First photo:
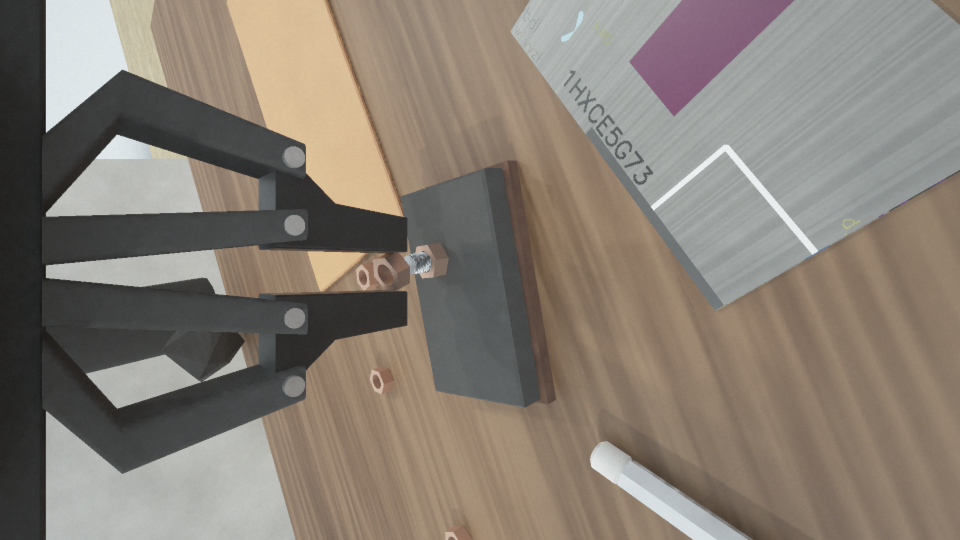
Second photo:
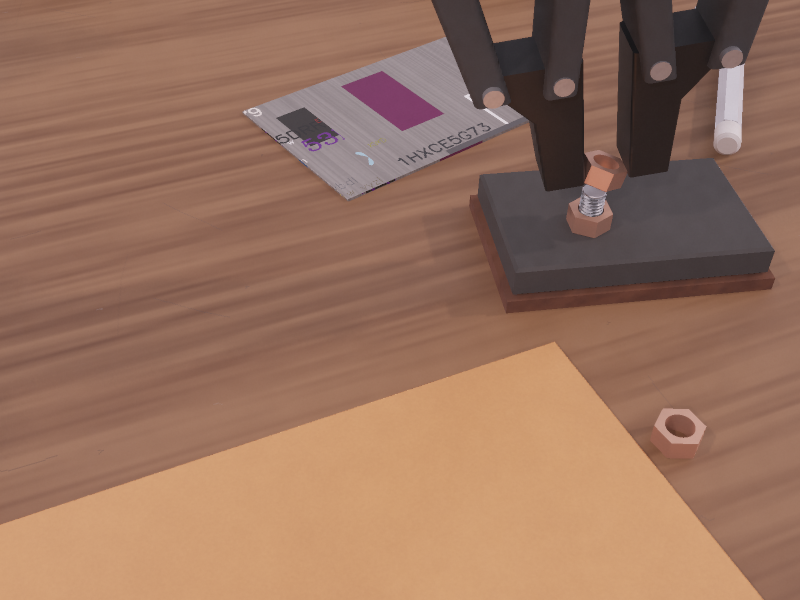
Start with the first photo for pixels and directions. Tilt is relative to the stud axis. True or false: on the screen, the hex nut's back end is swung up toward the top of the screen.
False

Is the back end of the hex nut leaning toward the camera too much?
Yes

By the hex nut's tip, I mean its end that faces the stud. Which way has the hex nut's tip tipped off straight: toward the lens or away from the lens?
Away from the lens, by 3°.
